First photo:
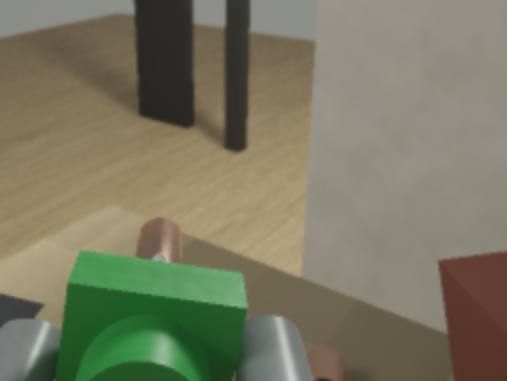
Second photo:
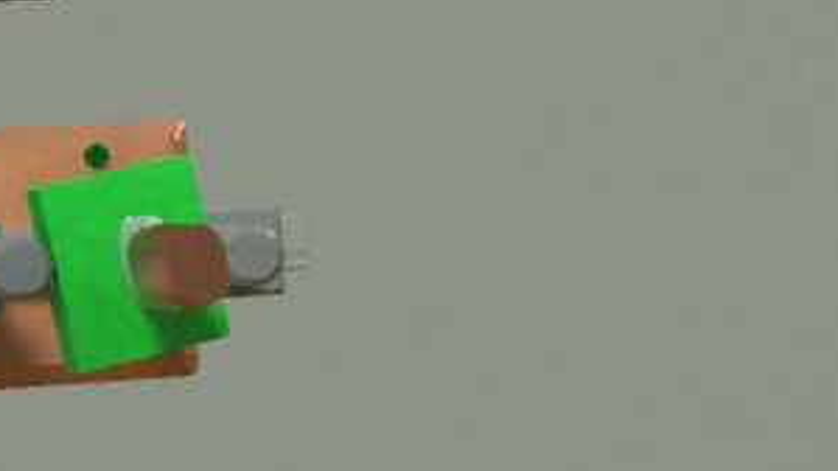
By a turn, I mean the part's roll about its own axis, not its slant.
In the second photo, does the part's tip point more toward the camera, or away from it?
Toward
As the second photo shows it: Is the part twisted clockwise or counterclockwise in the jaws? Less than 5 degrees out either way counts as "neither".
Counterclockwise
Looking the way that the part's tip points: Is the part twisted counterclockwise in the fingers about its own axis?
No
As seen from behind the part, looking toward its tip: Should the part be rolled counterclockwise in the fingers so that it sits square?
Yes
